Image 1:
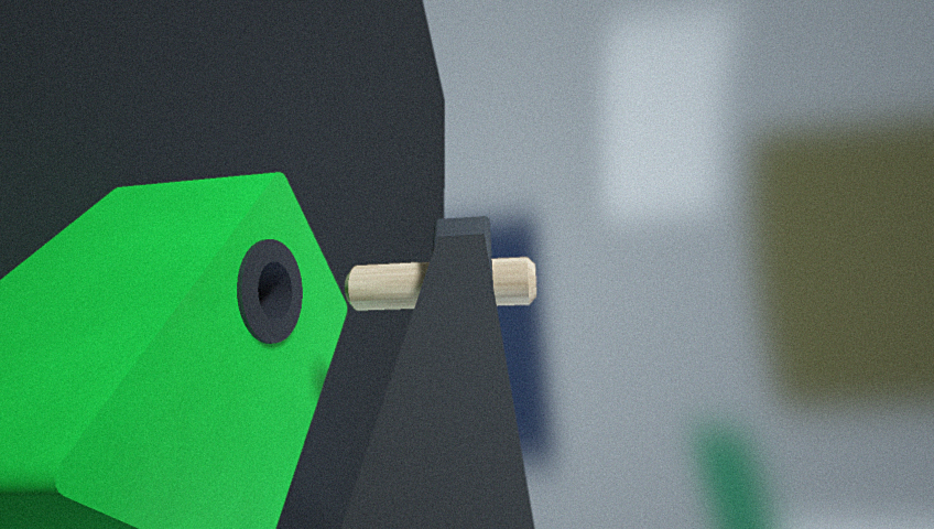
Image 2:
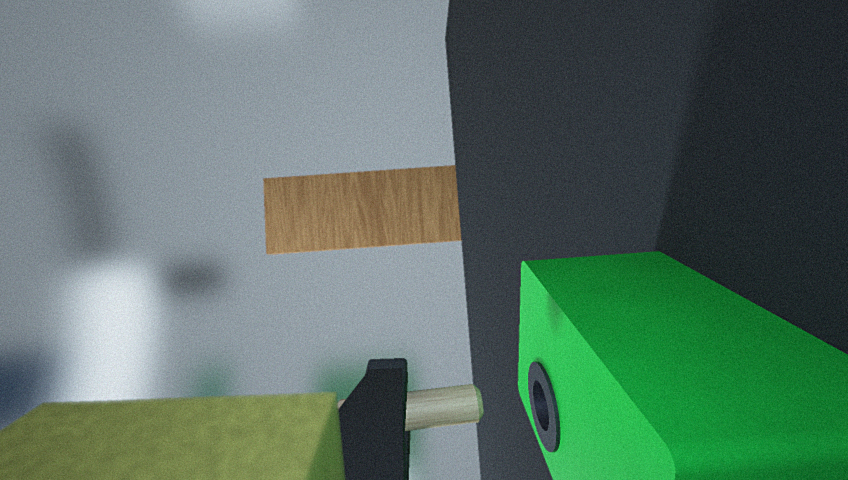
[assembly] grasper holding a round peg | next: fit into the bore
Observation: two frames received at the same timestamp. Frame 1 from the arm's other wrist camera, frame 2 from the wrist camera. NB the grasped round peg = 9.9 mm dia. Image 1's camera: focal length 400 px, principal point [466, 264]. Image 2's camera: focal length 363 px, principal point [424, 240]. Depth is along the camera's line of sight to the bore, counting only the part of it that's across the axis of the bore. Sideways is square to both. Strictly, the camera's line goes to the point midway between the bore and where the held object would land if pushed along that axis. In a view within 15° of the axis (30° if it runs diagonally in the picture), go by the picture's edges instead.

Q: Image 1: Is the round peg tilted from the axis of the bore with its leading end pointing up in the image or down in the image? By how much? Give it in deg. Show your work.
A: Leading end at [351, 288]
30 mm back along its center line: [484, 282]
If it were straight, that would be at [485, 280]
The difference has a component of 2.4 px down in the image
At about 4.67 px/mm, that's 2.4 / 4.67 = 0.5 mm
Its rear end leans asin(0.5 / 30) = 1° that way, so its leading end points up in the image
=> 1° up

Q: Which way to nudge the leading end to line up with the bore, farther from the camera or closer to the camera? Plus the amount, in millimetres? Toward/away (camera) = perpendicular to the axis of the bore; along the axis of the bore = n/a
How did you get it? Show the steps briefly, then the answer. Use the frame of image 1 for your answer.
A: Image 1: leading end at [351, 288], bore at [276, 290]
Image 2: leading end at [480, 401], bore at [540, 404]
Let g be the gap along the axis, d the offset away from image 1's camera, and s the offset downward in image 1
s ≈ 0.5 mm
In image 1 it looks 15.2 mm out along the axis: 0.85 g + 0.52 d = 15.2
In image 2 it looks -1.9 mm across the axis (down is positive): -1.0 d - 0.01 s = -1.9
Solving: g = 16.7 mm, d = 1.9 mm
=> 1.9 mm closer

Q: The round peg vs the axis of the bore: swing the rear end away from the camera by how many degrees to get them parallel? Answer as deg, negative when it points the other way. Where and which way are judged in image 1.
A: 2
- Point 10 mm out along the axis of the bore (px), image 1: [318, 288]
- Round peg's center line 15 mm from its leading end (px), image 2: [427, 408]
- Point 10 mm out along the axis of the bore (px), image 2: [505, 407]
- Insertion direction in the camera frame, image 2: [1.00, -0.07, 0.01]
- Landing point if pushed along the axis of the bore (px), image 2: [539, 397]
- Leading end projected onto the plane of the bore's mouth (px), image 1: [281, 292]
